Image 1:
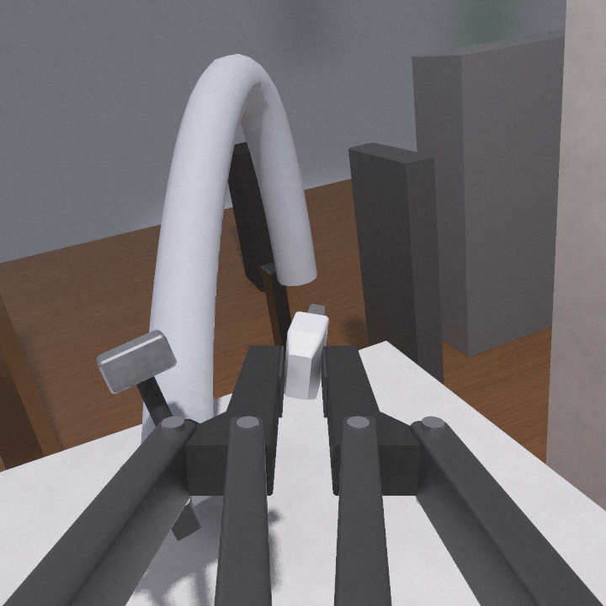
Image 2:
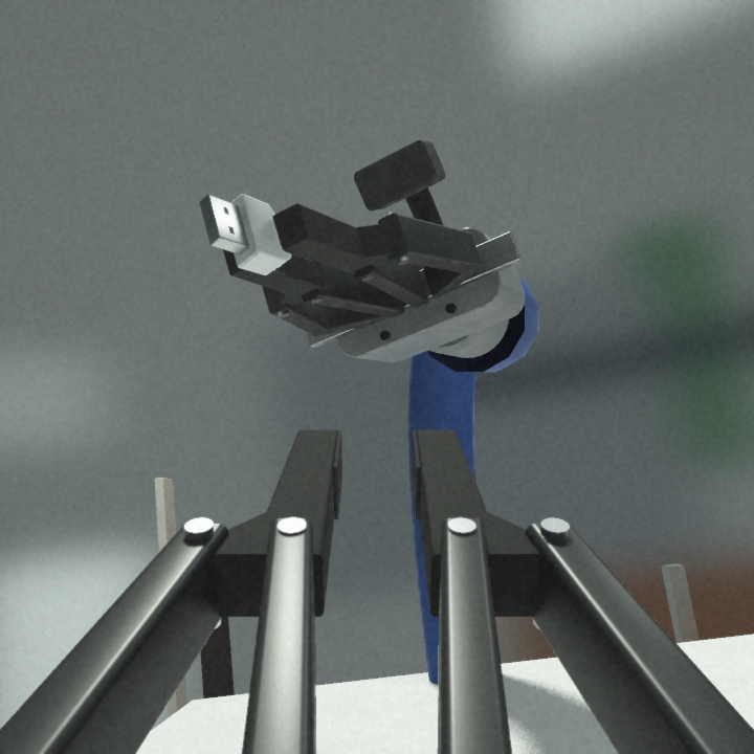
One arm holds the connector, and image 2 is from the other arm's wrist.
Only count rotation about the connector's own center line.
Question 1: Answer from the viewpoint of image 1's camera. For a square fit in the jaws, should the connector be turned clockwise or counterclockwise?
counterclockwise
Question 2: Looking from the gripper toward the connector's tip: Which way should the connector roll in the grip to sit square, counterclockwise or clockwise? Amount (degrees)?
5° counterclockwise
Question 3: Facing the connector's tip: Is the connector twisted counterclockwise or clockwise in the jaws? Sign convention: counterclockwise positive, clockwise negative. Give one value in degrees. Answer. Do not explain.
5
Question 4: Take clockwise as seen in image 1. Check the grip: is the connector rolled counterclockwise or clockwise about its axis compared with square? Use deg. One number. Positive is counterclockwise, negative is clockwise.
-5
